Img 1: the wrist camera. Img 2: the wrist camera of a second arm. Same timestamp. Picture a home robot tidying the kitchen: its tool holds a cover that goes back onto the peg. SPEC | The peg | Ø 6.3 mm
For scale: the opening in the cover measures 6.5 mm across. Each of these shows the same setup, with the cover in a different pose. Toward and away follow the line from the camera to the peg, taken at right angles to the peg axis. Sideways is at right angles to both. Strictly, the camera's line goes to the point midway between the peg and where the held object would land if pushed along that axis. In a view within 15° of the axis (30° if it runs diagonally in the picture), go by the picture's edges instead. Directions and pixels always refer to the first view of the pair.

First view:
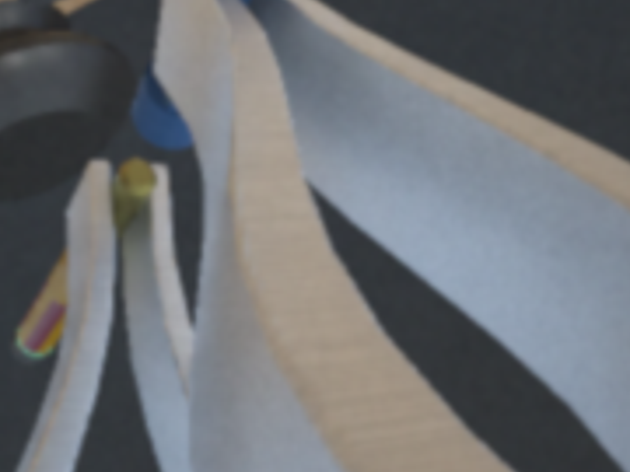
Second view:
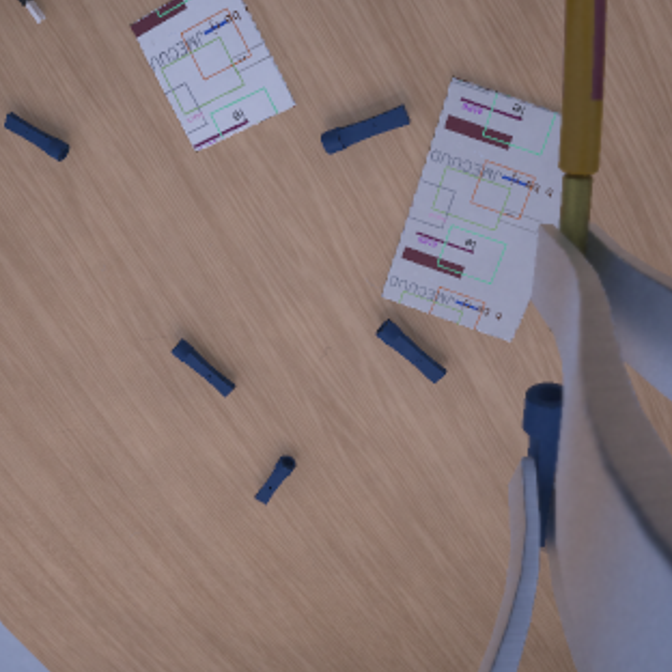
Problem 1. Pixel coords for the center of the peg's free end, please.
(139, 174)
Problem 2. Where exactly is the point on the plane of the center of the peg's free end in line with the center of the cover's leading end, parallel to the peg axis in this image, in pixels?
(140, 163)
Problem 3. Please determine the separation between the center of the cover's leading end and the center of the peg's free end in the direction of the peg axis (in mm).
15.5 mm

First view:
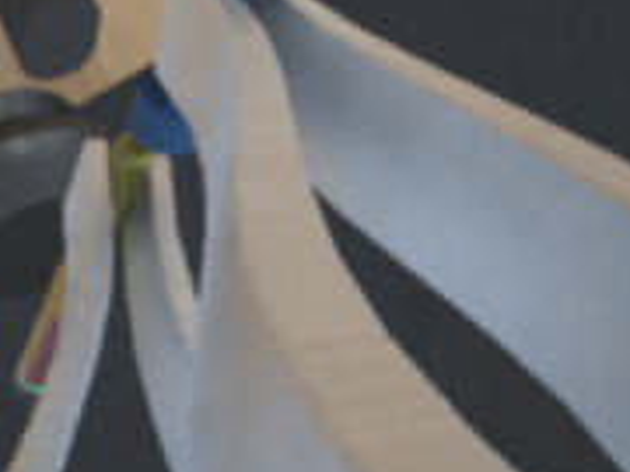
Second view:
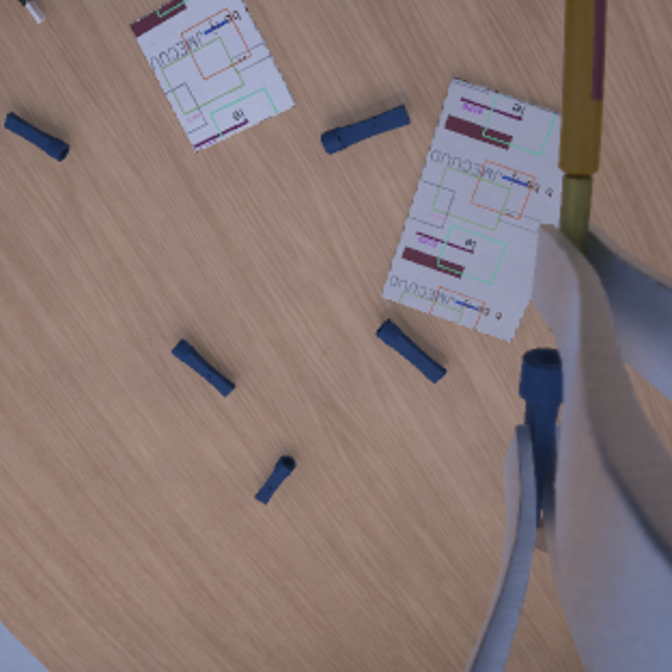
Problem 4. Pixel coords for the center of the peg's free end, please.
(138, 145)
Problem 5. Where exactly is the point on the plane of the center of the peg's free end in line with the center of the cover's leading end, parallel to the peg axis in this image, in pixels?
(155, 147)
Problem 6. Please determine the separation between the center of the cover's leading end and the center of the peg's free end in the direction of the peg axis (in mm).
5.4 mm
